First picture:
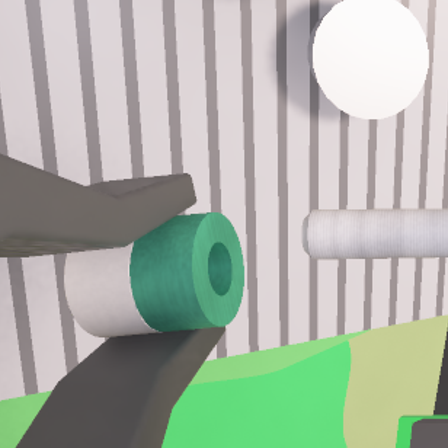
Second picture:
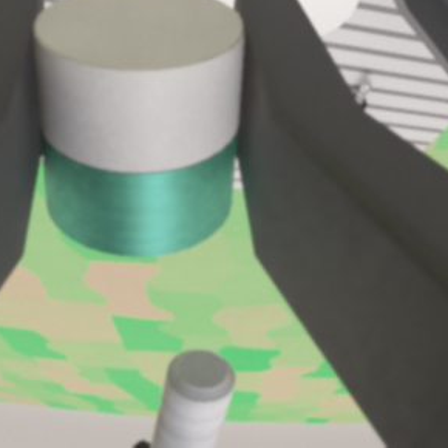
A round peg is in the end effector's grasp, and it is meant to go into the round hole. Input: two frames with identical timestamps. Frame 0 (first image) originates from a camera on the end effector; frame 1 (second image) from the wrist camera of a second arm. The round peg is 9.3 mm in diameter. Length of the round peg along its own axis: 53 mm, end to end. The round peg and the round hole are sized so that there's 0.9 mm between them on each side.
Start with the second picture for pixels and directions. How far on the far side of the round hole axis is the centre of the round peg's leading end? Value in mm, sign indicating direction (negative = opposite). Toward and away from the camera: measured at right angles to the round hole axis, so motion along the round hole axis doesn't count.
-10
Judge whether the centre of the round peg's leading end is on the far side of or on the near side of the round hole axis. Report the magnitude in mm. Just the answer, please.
Near side, 10 mm
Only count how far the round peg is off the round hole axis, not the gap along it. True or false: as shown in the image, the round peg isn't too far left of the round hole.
True
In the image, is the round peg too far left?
No
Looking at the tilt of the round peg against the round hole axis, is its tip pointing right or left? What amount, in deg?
Right, 6 degrees
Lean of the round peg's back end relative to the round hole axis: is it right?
No
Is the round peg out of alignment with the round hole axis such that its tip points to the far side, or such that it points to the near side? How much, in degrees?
Near side, 3 degrees
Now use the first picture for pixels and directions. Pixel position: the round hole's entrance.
[220, 268]
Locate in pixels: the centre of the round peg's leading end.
[305, 234]
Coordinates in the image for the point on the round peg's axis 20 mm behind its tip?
[414, 233]
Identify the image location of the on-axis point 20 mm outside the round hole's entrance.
[318, 259]
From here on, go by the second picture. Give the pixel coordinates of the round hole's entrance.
[139, 196]
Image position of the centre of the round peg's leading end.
[203, 369]
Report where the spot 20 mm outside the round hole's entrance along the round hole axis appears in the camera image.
[139, 308]
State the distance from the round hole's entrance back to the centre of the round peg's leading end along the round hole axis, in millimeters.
22 mm
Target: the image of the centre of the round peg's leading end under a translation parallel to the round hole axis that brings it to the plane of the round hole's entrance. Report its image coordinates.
[212, 247]
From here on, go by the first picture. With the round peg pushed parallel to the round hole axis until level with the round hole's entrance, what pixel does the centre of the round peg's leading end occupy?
[189, 245]
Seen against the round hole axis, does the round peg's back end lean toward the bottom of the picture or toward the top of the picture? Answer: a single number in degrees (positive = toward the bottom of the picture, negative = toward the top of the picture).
5
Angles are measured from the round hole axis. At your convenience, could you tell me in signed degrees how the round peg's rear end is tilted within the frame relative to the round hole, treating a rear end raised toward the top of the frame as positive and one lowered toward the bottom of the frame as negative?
-5°
